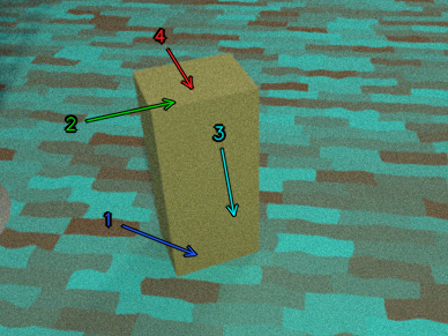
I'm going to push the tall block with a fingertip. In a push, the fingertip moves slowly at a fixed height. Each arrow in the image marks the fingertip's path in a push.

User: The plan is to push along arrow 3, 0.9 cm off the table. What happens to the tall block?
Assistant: It slides, and turns clockwise by about 30° (seen from above).
